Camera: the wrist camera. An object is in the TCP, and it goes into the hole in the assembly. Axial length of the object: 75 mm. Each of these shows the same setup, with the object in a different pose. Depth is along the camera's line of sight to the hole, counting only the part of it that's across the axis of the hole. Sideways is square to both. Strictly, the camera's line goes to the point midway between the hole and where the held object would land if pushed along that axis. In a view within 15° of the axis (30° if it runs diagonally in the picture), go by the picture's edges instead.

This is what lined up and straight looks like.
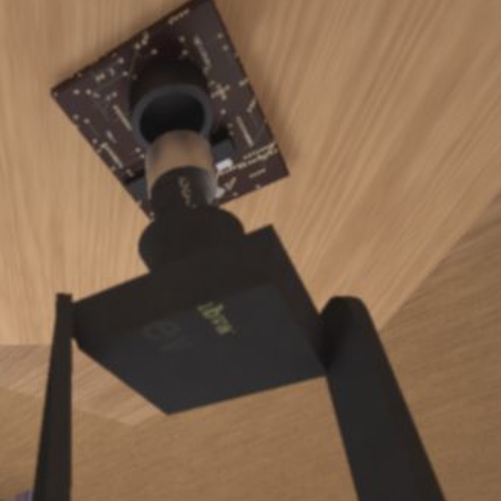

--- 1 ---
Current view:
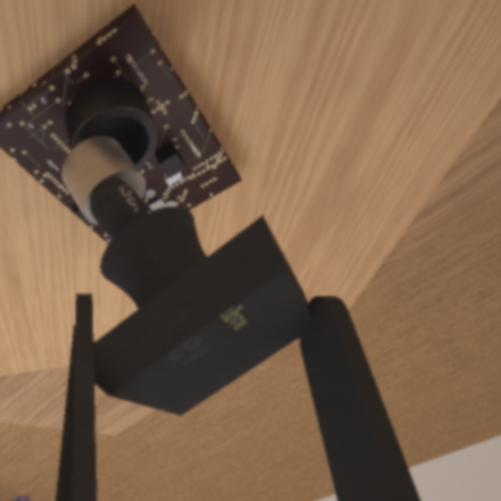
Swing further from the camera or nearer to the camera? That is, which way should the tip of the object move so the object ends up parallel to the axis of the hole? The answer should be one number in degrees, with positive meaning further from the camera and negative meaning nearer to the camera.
5
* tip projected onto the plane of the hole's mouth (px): (88, 152)

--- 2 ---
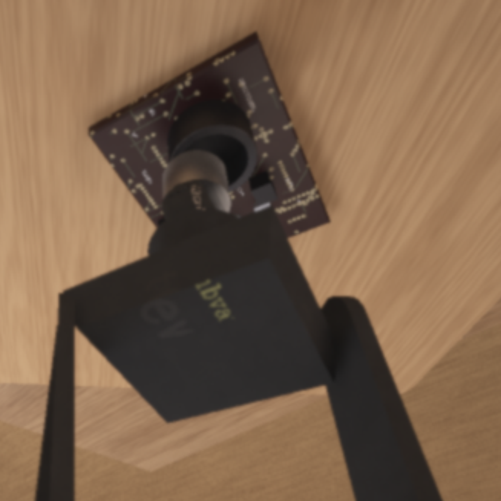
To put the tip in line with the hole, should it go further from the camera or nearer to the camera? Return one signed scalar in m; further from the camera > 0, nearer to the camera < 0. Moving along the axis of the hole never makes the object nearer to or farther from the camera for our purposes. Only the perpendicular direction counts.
-0.0024
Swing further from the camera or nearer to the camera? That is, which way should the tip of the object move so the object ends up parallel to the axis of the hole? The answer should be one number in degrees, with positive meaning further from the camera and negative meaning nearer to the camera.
-5
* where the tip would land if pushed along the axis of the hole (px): (193, 175)

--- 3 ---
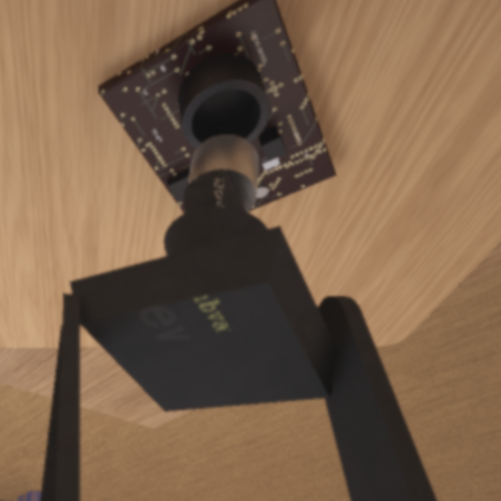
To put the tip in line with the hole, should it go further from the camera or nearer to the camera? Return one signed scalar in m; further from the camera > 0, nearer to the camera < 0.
-0.0036
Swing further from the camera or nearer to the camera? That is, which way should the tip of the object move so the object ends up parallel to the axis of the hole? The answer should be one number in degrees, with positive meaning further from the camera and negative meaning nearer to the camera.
-6
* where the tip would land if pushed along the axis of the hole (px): (218, 132)

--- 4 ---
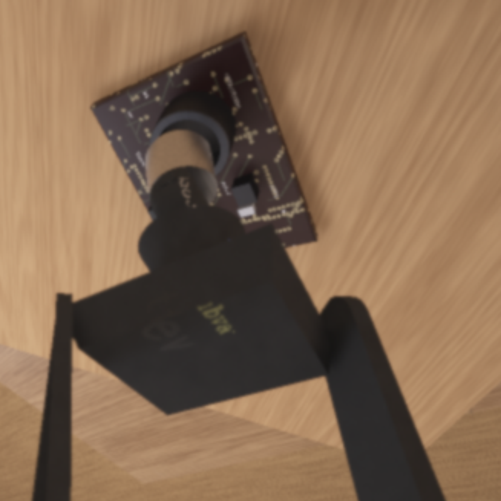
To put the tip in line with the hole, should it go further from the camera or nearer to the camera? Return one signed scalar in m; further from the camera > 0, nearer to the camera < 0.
0.0062
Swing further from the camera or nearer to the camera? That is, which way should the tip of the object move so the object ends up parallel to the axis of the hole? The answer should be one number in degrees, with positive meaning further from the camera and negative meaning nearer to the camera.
3
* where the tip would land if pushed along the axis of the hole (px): (187, 132)

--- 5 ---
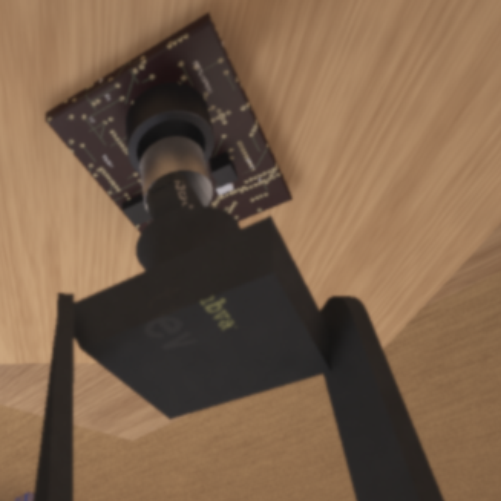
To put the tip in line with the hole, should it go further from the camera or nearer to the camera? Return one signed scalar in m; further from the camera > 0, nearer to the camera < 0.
-0.0021
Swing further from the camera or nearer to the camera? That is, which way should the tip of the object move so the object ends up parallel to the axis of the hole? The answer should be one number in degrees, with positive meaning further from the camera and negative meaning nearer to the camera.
-2
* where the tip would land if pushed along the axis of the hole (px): (170, 154)
